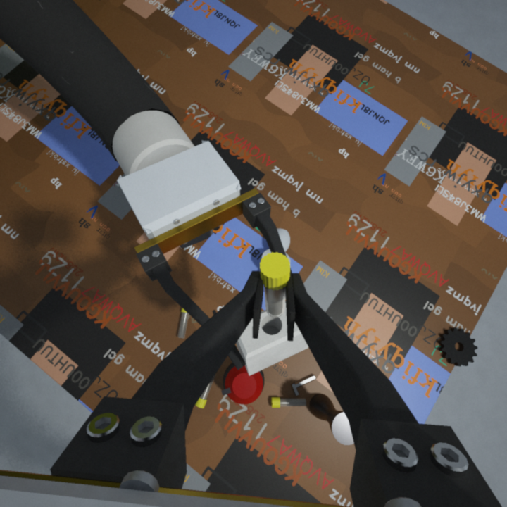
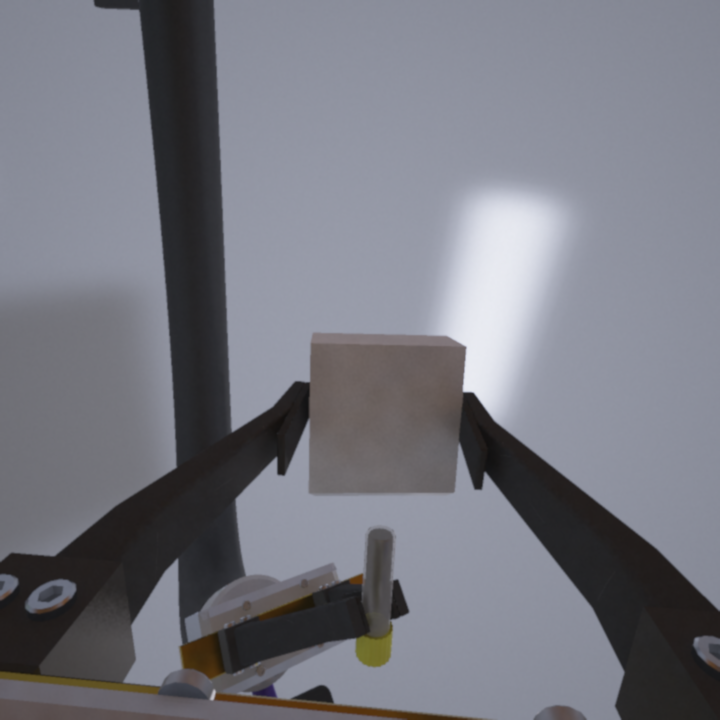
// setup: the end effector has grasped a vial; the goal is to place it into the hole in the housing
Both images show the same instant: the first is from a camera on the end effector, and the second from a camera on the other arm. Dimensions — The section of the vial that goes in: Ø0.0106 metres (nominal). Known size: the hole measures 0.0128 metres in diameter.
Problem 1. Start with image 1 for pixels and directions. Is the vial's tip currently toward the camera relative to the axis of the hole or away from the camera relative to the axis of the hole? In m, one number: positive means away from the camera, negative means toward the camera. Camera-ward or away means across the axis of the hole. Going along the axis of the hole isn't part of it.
0.0029

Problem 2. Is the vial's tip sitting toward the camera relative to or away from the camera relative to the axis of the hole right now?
Away

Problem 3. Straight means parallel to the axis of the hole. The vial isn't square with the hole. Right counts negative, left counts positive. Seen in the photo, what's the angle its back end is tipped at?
2°

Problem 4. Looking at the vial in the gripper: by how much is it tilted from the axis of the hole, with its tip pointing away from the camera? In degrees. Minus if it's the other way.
-1
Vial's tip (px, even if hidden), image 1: (275, 309)
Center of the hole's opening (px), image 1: (271, 324)
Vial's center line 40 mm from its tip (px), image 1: (275, 273)
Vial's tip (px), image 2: (381, 532)
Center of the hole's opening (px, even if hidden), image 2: (374, 482)
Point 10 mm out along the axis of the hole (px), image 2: (373, 509)
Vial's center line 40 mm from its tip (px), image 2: (374, 633)
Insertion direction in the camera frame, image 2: [0.03, -0.98, -0.20]
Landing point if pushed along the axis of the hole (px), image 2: (383, 485)
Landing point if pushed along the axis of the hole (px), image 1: (274, 320)

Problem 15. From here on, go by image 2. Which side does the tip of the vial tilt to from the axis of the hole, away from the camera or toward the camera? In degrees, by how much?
Away, 2°

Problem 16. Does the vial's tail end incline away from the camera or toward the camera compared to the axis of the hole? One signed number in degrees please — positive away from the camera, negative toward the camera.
-2
